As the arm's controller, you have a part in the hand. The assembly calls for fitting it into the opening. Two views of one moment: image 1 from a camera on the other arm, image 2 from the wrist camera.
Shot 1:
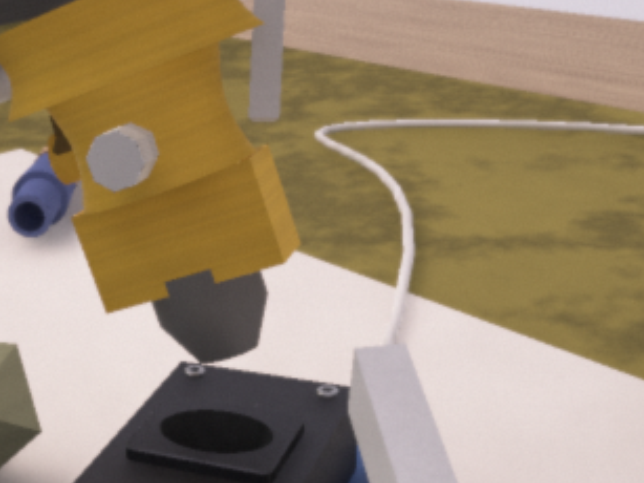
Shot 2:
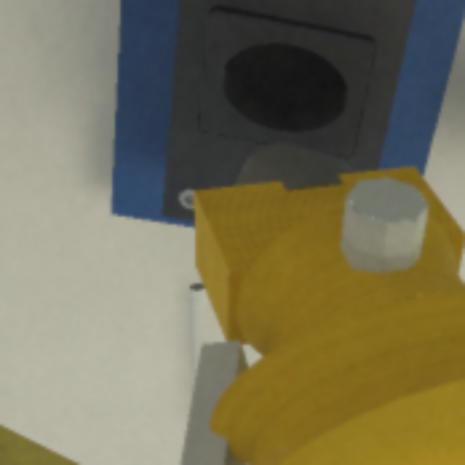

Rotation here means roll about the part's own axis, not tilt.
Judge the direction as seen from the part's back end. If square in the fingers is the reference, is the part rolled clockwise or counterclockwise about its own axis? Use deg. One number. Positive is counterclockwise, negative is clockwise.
-14
